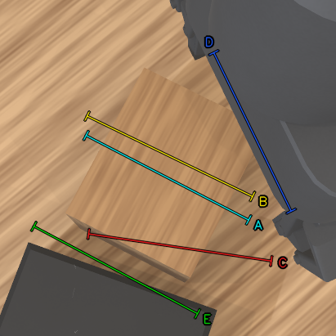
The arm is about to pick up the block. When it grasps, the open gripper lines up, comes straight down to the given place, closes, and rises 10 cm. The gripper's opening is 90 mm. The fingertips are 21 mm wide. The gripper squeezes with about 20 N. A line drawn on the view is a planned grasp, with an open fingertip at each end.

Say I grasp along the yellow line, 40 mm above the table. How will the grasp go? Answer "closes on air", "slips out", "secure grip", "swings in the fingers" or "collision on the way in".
secure grip
